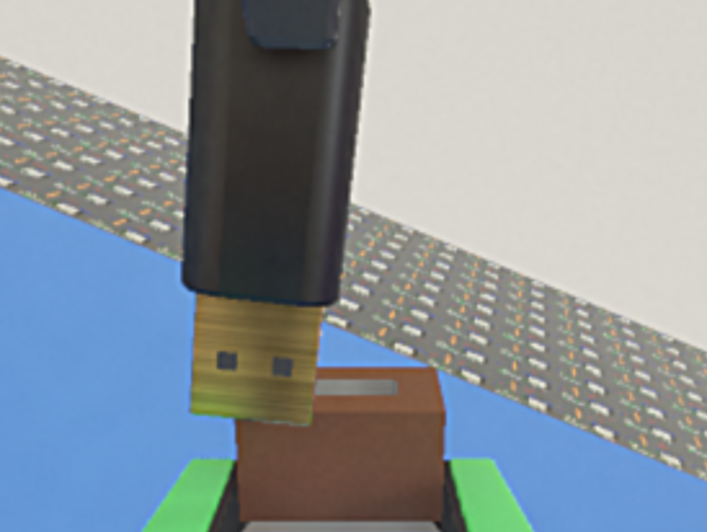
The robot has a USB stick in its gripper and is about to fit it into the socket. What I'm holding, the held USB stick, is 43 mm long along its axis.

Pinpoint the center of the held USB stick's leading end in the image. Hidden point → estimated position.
[251, 414]
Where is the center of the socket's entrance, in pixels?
[341, 387]
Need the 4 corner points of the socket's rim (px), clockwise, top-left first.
[286, 380], [396, 380], [398, 395], [283, 395]
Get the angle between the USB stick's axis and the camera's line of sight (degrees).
73
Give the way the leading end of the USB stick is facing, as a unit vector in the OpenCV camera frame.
[-0.12, 0.92, 0.38]
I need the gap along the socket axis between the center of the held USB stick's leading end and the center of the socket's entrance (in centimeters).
0.1
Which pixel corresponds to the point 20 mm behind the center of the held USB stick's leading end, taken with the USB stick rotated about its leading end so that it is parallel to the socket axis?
[239, 207]
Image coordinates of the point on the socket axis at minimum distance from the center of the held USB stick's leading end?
[341, 375]
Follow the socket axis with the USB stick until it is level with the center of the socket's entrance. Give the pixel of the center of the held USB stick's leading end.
[252, 428]
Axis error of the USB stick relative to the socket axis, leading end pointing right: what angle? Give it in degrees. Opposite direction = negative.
-7
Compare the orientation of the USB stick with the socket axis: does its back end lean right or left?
Right
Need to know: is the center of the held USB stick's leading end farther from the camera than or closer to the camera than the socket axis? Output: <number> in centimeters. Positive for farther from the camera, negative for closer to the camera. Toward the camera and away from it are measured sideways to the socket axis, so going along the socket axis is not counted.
-1.1
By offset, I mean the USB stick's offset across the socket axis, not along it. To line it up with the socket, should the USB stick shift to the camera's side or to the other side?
the other side
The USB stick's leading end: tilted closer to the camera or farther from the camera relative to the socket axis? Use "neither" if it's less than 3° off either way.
Closer
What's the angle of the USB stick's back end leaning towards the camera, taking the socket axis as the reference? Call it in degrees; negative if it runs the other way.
-5
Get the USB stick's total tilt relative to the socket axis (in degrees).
9
